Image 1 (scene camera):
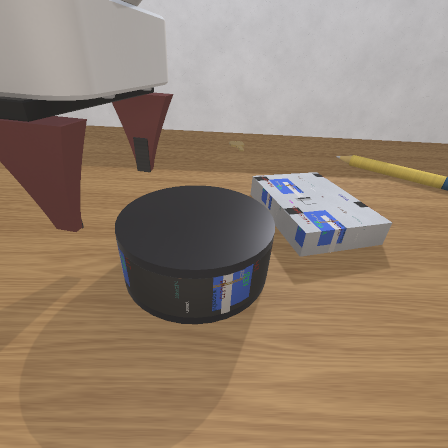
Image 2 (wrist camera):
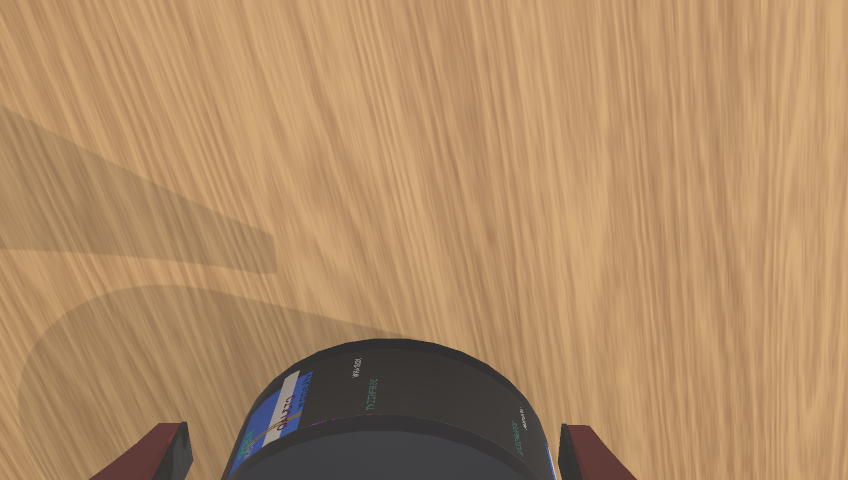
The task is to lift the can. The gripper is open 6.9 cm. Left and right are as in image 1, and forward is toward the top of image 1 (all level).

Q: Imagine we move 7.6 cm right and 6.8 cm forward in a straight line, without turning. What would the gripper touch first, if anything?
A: Nothing
